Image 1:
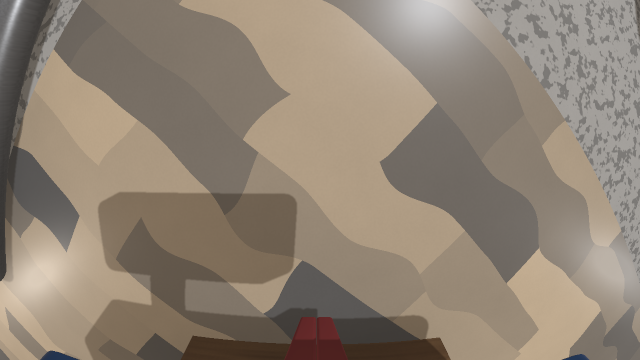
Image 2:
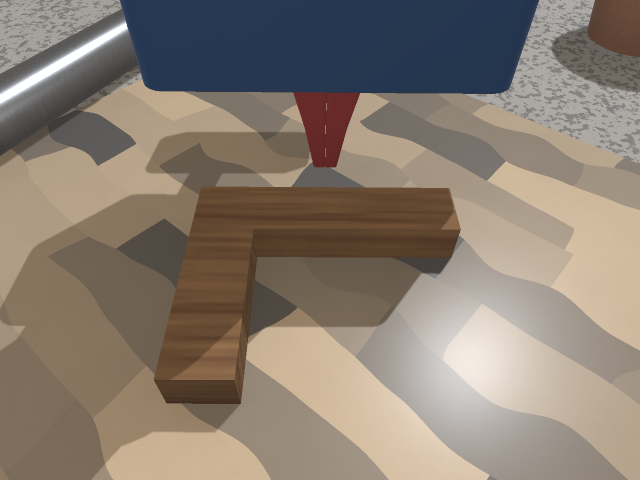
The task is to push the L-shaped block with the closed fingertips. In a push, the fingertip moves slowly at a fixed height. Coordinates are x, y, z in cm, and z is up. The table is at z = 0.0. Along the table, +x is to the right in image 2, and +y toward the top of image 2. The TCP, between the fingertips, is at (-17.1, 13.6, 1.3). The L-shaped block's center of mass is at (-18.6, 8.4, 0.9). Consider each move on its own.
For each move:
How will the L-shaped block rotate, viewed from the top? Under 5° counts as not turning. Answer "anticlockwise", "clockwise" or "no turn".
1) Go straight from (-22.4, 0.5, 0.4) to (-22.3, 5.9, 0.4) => clockwise
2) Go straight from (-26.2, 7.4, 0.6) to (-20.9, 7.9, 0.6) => no turn
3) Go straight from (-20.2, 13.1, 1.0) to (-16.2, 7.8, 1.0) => clockwise
